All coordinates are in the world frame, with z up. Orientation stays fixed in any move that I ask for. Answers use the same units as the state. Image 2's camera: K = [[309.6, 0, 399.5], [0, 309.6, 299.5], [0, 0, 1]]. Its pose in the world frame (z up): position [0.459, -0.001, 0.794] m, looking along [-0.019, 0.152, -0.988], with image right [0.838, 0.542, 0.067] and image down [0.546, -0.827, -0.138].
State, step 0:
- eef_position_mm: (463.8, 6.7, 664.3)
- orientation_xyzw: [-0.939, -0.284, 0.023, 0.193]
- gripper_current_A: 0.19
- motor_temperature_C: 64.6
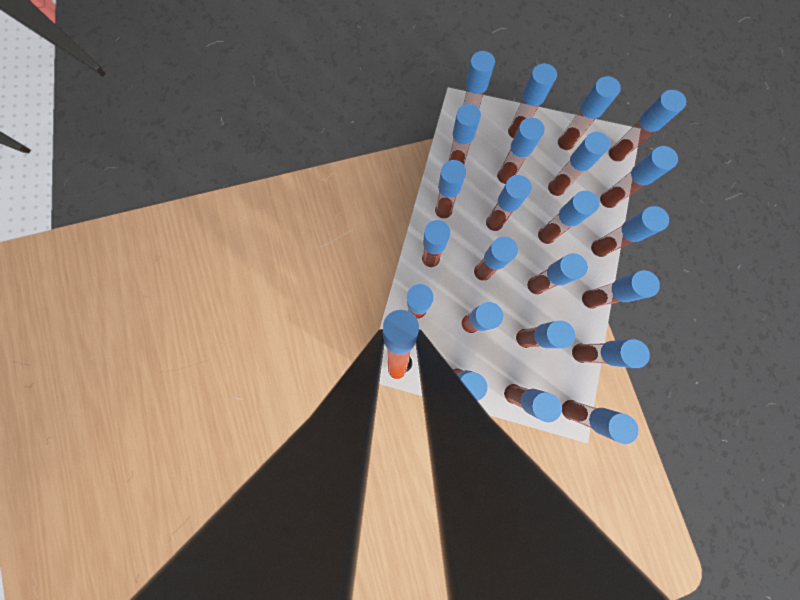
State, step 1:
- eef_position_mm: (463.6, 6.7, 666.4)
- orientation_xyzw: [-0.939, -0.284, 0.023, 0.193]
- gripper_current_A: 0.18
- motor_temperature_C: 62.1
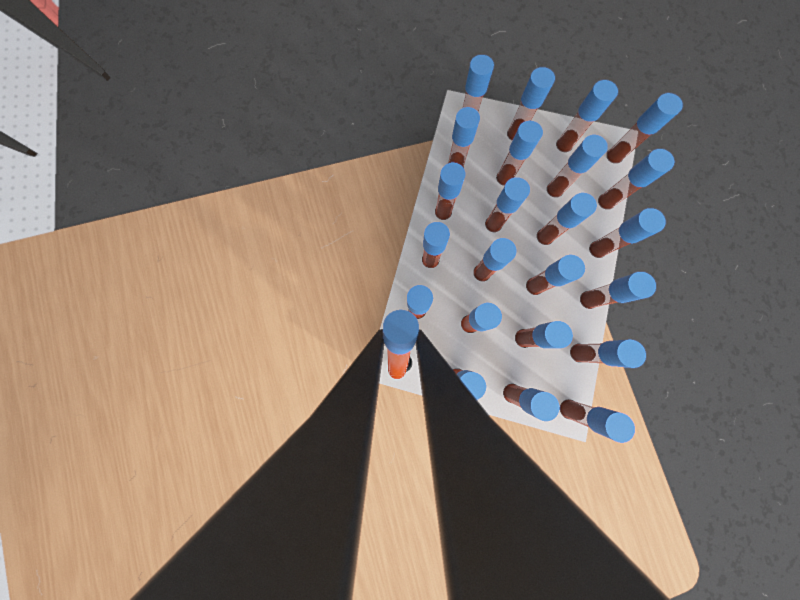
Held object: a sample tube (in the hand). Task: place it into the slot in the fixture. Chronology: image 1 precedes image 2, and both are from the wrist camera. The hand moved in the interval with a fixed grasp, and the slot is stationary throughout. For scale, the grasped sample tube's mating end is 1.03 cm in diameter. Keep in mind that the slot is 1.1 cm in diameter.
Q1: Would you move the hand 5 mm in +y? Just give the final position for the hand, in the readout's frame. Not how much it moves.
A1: (463.6, 11.7, 666.4)
